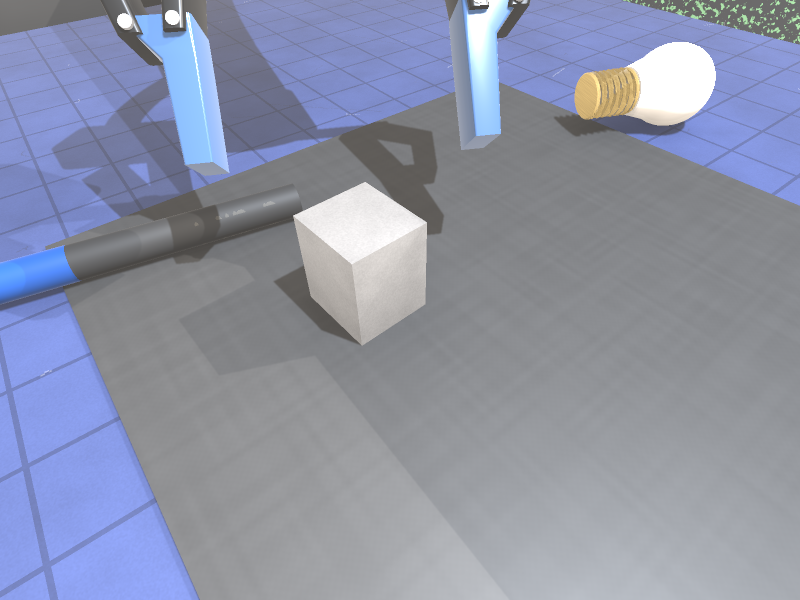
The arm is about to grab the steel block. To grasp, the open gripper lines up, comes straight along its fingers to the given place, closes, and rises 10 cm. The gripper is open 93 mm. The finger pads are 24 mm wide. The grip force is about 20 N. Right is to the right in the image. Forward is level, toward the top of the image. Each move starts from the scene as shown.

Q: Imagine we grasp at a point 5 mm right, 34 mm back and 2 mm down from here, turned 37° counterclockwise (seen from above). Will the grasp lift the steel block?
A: No

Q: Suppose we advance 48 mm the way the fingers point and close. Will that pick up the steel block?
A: Yes

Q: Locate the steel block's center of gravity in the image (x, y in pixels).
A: (363, 262)
